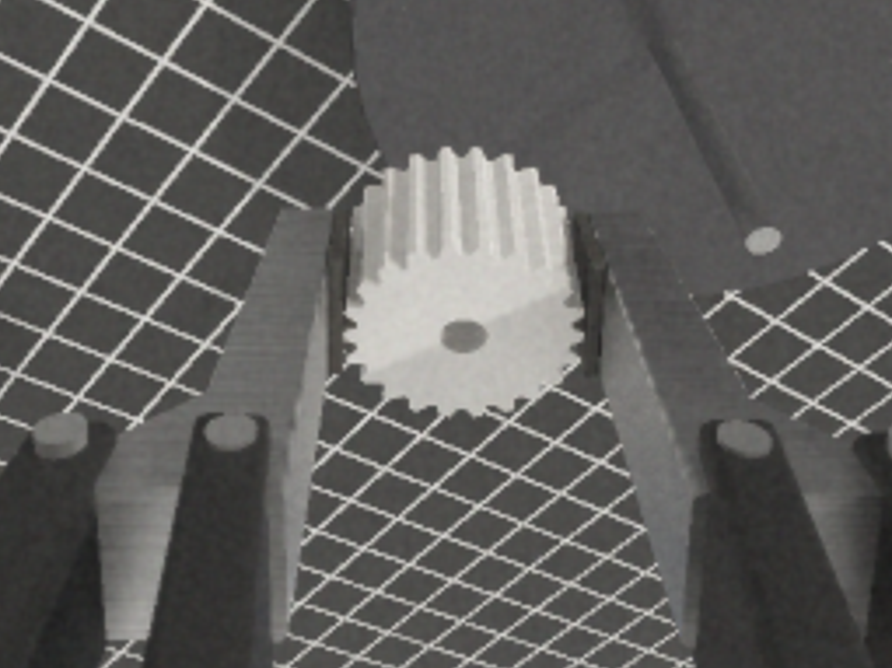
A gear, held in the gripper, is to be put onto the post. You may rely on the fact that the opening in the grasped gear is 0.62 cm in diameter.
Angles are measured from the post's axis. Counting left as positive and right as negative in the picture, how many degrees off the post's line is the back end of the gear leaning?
4°
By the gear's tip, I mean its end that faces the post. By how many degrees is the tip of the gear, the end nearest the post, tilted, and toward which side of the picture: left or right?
4° to the right
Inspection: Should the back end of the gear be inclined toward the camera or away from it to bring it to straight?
The back end should be inclined 3° away from the camera.
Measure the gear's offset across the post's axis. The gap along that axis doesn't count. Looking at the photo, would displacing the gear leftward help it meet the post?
No
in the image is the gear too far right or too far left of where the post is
too far left
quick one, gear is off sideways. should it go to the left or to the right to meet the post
to the right
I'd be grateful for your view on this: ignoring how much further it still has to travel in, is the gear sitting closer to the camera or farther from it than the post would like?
closer
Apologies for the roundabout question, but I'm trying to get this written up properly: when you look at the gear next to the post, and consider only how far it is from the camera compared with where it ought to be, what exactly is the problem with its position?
It's too close to the camera
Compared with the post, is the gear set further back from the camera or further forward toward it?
Further forward
